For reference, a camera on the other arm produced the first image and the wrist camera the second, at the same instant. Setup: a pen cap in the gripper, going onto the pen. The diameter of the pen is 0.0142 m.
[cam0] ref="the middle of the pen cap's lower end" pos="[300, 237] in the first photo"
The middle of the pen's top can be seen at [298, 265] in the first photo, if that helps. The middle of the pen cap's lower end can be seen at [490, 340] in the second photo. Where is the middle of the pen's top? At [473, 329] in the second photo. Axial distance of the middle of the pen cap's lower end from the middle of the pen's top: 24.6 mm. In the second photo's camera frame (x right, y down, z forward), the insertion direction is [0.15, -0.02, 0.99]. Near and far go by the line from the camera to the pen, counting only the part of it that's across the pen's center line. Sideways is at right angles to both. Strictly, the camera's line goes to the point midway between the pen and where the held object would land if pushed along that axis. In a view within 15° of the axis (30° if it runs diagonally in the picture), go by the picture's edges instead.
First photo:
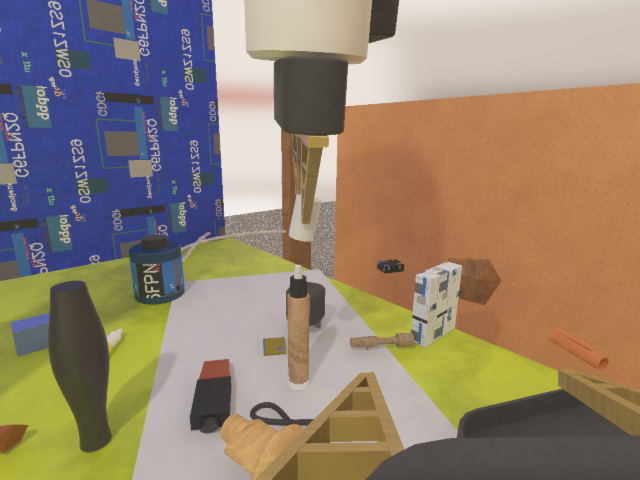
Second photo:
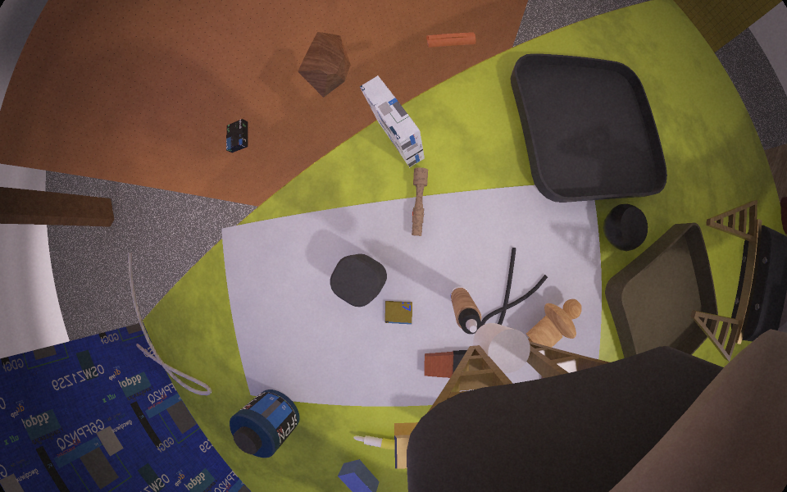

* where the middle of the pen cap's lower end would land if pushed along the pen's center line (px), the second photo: [483, 326]
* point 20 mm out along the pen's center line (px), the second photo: [477, 340]
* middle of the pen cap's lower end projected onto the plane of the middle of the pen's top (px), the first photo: [300, 268]
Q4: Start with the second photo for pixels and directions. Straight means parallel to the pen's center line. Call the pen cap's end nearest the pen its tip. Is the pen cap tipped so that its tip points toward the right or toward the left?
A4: Its tip points toward the left.
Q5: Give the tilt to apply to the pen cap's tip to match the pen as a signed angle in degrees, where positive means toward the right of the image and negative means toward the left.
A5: +9°
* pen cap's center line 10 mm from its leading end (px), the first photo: [303, 224]
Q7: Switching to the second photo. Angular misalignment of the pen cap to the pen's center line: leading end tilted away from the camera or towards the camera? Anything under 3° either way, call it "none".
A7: away
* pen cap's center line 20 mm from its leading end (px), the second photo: [502, 347]
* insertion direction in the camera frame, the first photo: [-0.01, 0.97, 0.26]
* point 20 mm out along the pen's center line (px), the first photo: [298, 240]
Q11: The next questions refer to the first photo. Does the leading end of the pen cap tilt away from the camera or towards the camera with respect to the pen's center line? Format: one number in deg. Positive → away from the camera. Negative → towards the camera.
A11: 3
